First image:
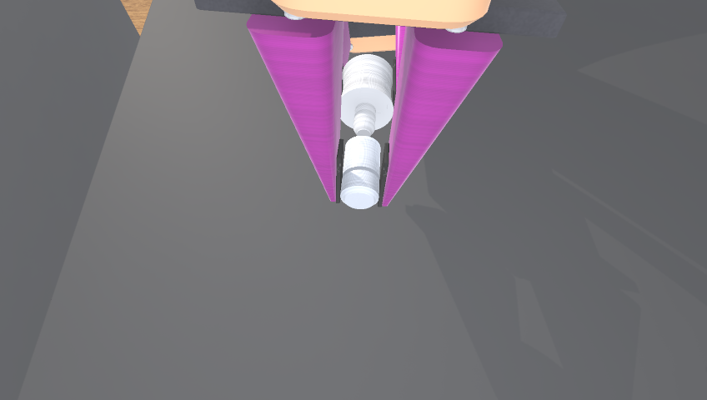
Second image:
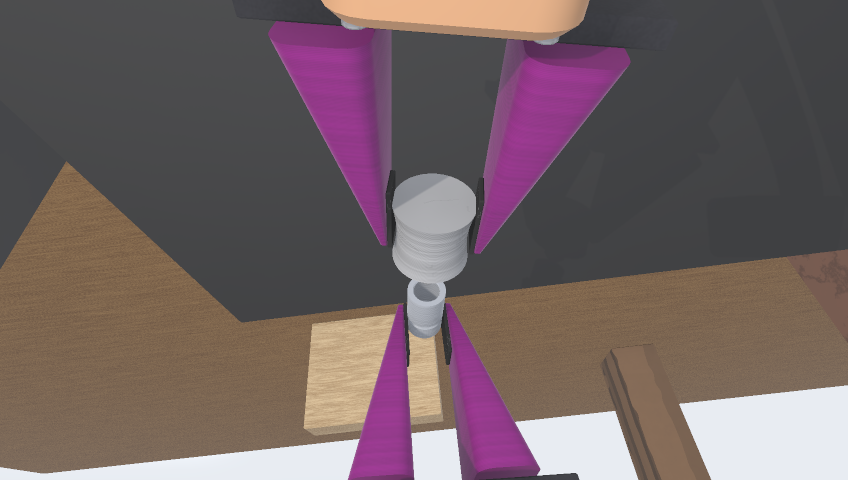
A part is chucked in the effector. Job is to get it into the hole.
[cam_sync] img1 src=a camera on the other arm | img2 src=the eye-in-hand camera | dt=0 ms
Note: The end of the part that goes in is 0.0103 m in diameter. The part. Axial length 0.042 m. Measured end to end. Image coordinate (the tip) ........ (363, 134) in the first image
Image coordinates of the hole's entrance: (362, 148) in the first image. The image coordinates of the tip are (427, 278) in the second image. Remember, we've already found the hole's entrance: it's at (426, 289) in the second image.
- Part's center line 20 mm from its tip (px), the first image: (365, 105)
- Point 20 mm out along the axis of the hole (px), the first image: (365, 117)
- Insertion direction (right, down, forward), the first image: [-0.07, 0.83, -0.56]
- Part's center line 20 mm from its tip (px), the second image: (430, 245)
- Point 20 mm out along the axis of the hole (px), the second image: (429, 260)
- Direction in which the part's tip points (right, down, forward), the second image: [-0.05, 0.65, 0.75]
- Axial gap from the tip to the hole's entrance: 8 mm
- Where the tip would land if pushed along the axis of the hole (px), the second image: (426, 290)
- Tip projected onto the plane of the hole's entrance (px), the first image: (362, 147)
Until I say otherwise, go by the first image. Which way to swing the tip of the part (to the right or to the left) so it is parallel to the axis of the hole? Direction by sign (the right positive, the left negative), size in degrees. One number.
0
